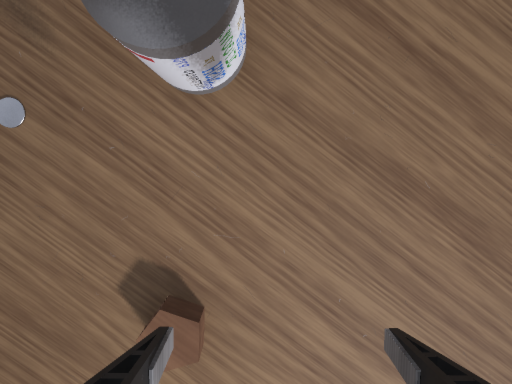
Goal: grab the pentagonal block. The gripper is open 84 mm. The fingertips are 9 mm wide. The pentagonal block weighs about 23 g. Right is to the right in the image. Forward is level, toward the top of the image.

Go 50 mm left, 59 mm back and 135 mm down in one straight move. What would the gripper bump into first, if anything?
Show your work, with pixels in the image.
Path of the gripper's tip: (278, 338) to (203, 323)
Height above the table: 130 mm to -5 mm
After 119 mm, a finger hits the pentagonal block at (152, 331).
Answer: The pentagonal block
